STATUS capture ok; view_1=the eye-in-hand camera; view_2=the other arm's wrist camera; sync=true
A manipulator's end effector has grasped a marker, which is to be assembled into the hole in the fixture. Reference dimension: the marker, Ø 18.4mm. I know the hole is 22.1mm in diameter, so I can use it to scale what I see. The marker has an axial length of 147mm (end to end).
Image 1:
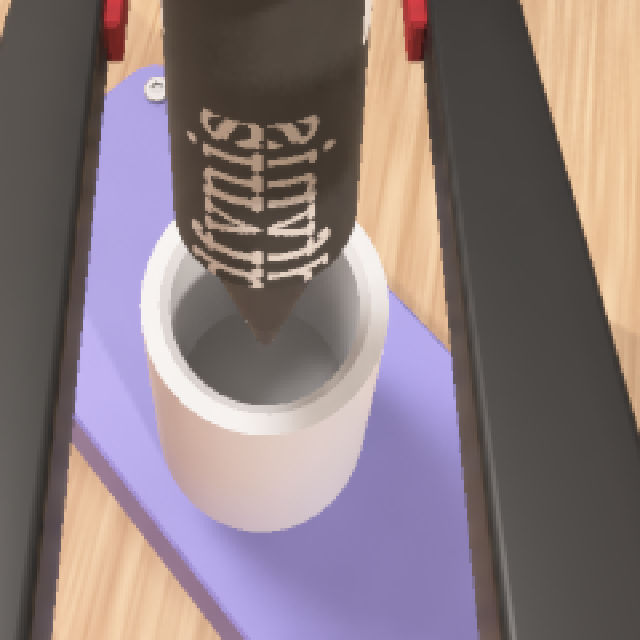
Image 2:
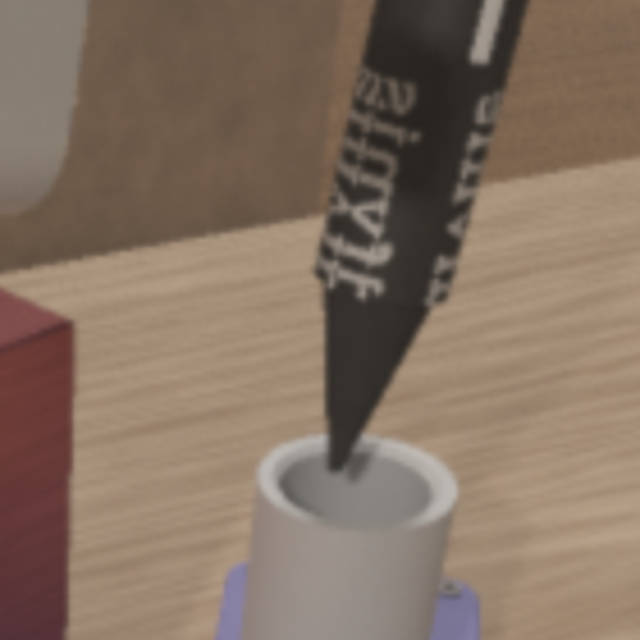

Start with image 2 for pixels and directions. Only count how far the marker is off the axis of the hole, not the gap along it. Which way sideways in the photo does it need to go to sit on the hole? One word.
right

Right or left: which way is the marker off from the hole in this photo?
It's off to the left.

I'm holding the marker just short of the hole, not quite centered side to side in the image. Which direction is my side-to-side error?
Leftward.

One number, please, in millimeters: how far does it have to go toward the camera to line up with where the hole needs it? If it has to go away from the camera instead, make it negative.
-3.9 mm

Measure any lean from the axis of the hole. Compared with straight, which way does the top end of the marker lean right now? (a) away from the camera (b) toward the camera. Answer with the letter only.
a

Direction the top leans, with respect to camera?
Away from the camera.

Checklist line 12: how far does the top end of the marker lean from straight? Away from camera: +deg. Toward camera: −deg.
8°

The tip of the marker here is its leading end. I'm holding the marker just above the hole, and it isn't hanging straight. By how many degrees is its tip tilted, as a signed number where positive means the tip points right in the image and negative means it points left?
-6°
